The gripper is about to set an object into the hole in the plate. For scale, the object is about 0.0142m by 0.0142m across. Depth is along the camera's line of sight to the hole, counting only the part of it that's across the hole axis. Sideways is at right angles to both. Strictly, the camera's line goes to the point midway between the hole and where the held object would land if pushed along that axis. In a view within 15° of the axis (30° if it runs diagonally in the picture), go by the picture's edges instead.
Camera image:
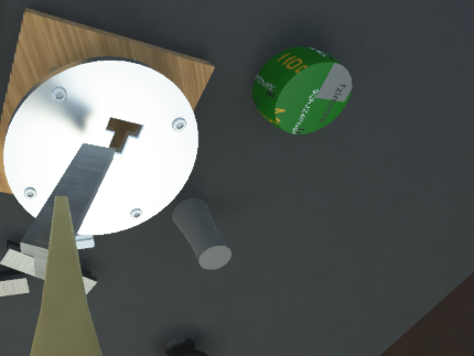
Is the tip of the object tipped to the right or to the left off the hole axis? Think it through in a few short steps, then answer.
Tip at (97, 159)
50 mm back along its center line: (59, 231)
If it were straight, that would be at (120, 232)
The difference has a component of 57.2 px to the left
At about 2.9 px/mm, that's 57.2 / 2.9 = 19.7 mm
Its back end leans asin(19.7 / 50) = 23° that way, so its tip points to the right
Answer: Right
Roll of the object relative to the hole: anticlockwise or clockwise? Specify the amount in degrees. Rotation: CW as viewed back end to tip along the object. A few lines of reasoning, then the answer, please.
Across its tip, its midline runs from (82, 156) to (113, 162)
Matched to the hole, that would run from (82, 153) to (112, 166)
So it's rolled about 15° anticlockwise
Answer: Anticlockwise, 15°
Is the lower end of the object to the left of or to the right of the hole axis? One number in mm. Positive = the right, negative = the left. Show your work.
Tip at (97, 159), hole at (120, 137)
Gap along the axis ≈ 15.8 mm
Pushed straight in, it lands at (92, 143)
Its miss has a component of 28.6 px to the left
Scale that way ≈ 2.18 px/mm
Offset = 28.6 / 2.18 = 13.1 mm
Answer: -13.1
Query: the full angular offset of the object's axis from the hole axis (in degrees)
24°
